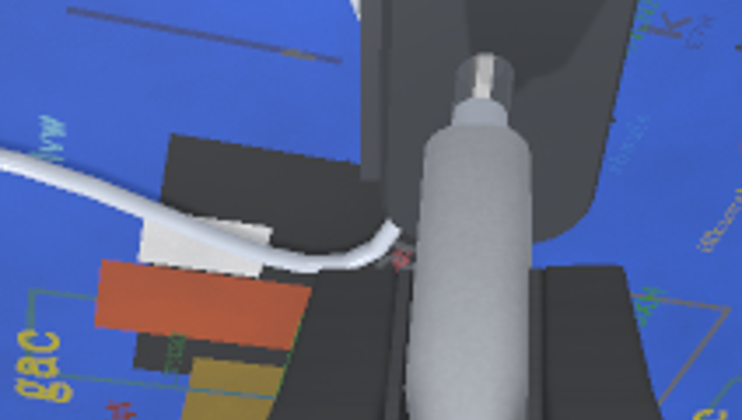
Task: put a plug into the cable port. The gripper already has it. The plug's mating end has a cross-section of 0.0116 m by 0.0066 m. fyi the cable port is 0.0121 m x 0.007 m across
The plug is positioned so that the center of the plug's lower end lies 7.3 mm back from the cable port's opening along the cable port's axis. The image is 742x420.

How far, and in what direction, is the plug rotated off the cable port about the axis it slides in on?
7 degrees counterclockwise
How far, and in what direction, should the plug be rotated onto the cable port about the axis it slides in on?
7 degrees clockwise
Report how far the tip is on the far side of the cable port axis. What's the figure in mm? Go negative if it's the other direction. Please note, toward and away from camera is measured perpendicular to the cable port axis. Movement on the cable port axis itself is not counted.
0
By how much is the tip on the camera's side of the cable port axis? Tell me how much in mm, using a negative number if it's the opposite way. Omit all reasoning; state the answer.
0
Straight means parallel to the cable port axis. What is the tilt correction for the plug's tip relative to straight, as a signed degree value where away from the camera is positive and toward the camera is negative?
-5°
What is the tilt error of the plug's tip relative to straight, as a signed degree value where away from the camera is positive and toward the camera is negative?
+5°
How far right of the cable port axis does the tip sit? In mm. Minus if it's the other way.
-1
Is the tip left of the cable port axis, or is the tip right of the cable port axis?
left
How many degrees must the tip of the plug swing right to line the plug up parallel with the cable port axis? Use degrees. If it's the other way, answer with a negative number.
-5
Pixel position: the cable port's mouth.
(483, 91)
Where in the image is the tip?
(481, 133)
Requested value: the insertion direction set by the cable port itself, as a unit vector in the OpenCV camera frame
[-0.08, -0.80, 0.59]
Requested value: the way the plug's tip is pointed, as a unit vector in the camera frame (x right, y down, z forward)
[0.00, -0.75, 0.66]
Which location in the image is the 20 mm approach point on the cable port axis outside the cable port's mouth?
(494, 214)
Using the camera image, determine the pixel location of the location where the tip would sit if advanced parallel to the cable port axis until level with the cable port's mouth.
(477, 91)
